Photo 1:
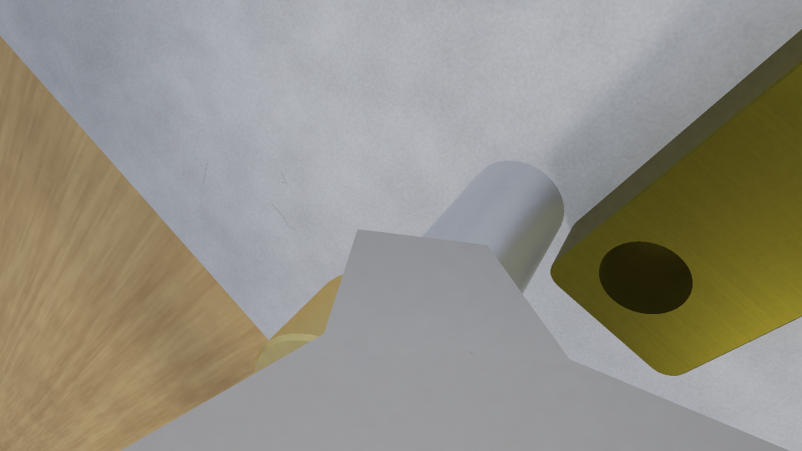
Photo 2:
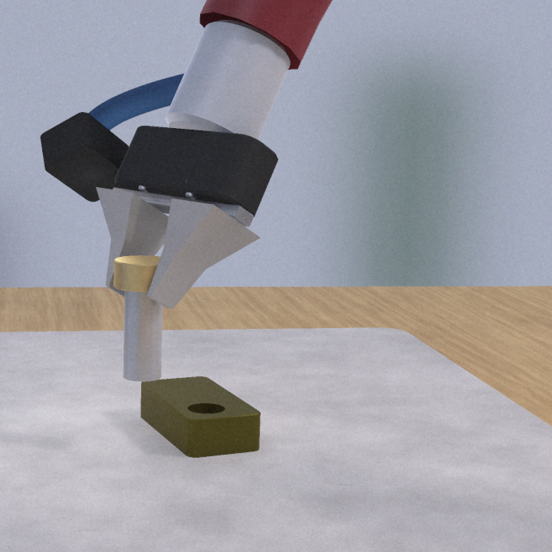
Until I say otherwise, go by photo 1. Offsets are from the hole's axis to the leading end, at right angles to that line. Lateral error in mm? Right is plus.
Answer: -27.9 mm

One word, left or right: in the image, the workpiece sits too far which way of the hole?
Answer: left

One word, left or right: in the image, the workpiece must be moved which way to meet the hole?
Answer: right

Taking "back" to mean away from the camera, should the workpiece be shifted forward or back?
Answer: back

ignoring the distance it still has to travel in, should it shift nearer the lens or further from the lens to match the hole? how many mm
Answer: further from the lens, 15.5 mm
